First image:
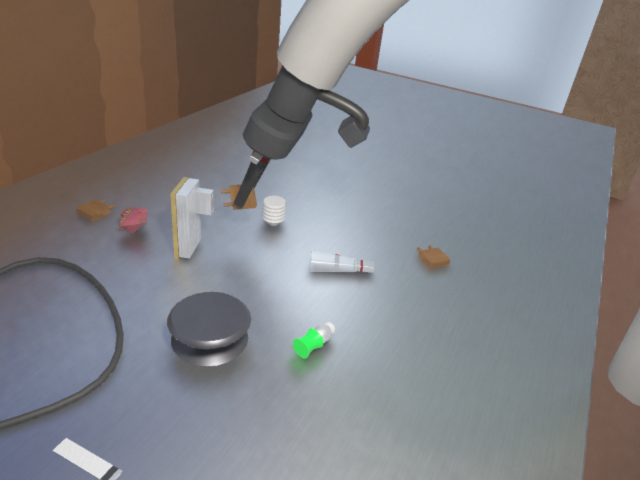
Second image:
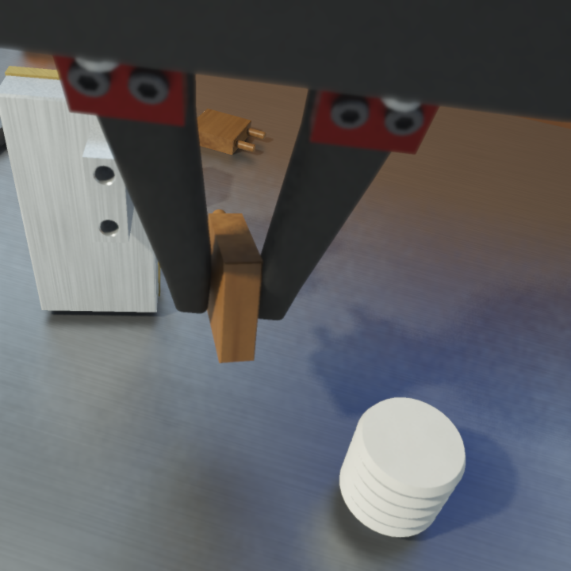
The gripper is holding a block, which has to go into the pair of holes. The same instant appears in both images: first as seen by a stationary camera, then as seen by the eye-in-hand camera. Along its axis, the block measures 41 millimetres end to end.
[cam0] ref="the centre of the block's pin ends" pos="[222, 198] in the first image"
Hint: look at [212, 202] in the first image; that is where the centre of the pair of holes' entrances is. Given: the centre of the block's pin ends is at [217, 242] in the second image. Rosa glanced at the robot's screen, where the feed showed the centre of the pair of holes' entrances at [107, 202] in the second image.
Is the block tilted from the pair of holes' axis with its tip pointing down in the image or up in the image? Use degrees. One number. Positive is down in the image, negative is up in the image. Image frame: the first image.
13

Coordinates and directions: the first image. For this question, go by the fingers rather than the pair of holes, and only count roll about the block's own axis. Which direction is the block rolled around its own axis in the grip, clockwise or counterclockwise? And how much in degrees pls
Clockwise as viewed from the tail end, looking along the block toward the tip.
2° counterclockwise

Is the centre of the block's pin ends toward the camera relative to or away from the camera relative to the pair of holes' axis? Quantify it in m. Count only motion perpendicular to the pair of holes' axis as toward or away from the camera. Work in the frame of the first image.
0.0339 m away

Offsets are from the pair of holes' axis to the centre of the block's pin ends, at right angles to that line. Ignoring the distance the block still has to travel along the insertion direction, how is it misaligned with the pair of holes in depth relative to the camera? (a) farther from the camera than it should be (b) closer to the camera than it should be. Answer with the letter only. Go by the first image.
a

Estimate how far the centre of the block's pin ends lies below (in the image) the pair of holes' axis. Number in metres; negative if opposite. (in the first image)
-0.0072
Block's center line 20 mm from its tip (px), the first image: [238, 197]
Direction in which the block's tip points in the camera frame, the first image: [-1.00, 0.07, 0.06]
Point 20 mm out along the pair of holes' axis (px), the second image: [98, 244]
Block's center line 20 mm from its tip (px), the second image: [227, 274]
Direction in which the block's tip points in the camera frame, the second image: [-0.24, -0.52, 0.82]
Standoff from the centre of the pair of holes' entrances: 0.0032 m
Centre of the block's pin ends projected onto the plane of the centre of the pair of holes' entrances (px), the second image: [217, 236]
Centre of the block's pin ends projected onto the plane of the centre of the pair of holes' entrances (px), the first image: [220, 198]

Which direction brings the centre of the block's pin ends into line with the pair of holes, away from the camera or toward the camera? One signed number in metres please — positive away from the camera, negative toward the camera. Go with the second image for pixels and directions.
-0.0083

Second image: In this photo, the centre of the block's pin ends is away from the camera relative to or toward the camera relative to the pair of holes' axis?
Away
